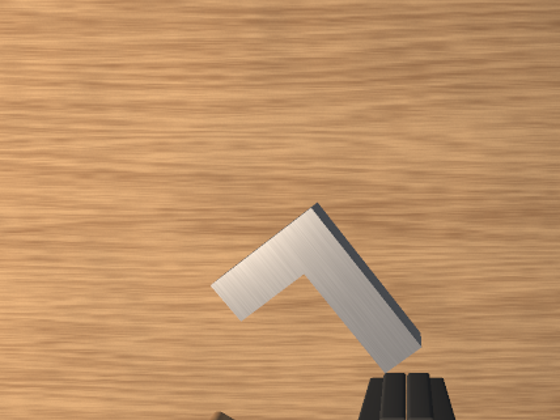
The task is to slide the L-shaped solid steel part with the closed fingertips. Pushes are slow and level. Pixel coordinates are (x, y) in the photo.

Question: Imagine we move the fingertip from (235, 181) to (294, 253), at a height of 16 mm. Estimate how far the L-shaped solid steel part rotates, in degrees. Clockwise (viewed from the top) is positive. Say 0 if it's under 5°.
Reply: 0
